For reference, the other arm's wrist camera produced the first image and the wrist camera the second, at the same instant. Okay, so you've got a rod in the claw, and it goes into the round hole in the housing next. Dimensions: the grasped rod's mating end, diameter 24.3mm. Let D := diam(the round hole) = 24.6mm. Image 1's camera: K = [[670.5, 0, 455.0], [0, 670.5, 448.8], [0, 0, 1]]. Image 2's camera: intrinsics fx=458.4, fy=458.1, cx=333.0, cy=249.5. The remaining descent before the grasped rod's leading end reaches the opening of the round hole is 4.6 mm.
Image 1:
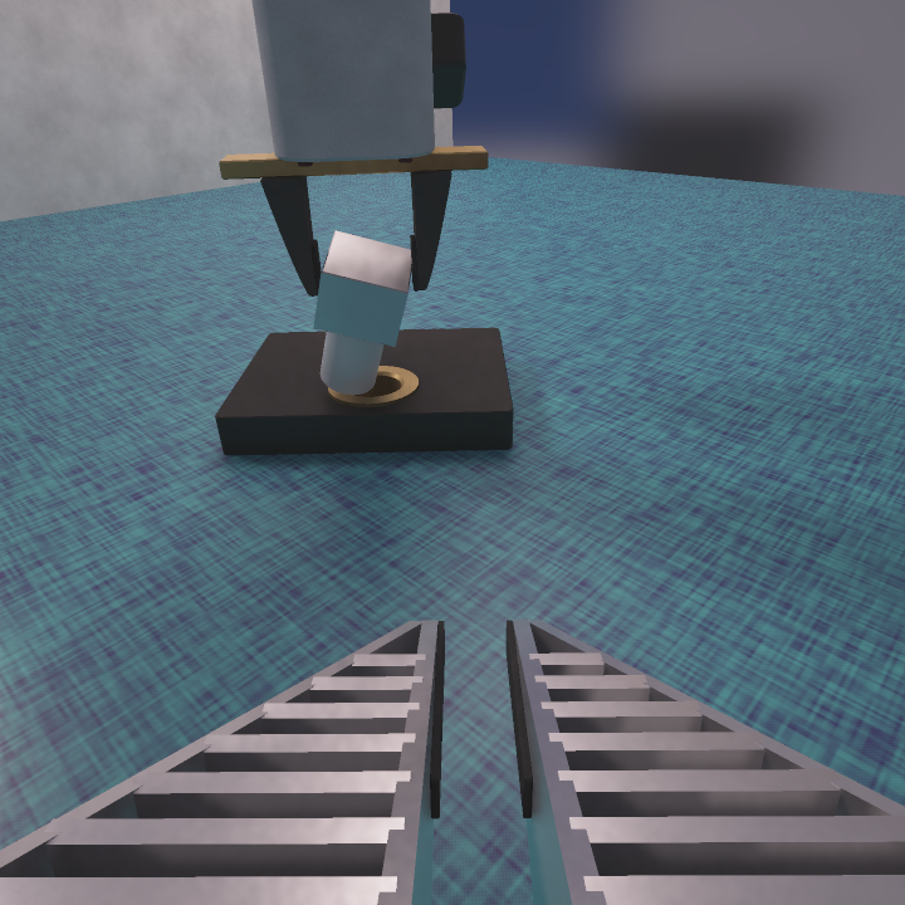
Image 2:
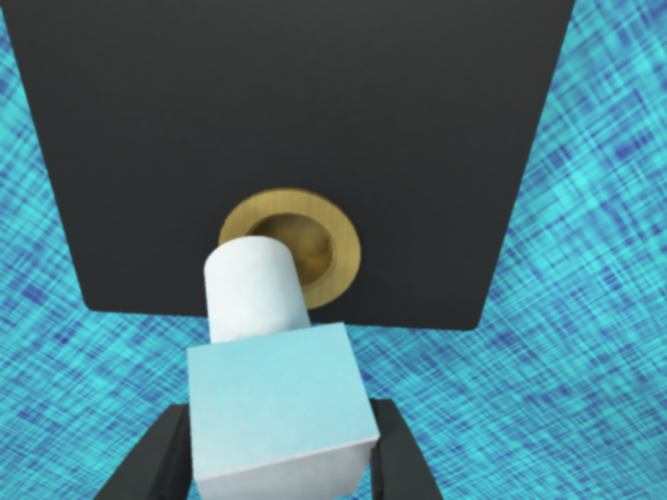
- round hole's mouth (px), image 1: (373, 383)
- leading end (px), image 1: (348, 376)
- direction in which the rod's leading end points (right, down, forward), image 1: [-0.26, 0.68, 0.68]
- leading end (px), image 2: (249, 267)
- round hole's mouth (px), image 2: (289, 255)
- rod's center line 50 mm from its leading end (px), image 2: (281, 446)
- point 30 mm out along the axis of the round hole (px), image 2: (278, 325)
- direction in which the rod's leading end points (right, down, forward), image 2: [-0.25, -0.71, 0.65]
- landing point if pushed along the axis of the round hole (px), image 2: (252, 258)
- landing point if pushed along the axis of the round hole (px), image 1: (349, 385)
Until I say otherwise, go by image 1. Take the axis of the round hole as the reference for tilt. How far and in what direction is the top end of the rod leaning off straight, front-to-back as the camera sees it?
17.2° toward the camera
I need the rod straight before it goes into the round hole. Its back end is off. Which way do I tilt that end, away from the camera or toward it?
Away from the camera.
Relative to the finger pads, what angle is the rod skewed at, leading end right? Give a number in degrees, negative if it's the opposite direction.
-14.2
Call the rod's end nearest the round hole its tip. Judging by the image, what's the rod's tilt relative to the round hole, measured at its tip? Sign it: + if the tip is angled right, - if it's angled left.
-13.4°
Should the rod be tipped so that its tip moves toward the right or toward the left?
Its tip should move toward the right.
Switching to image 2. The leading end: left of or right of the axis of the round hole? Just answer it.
left
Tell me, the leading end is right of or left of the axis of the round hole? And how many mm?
left, 10.1 mm
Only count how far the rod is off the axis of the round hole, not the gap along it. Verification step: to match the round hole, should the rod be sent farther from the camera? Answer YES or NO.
NO
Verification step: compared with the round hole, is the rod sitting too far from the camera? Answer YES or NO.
YES
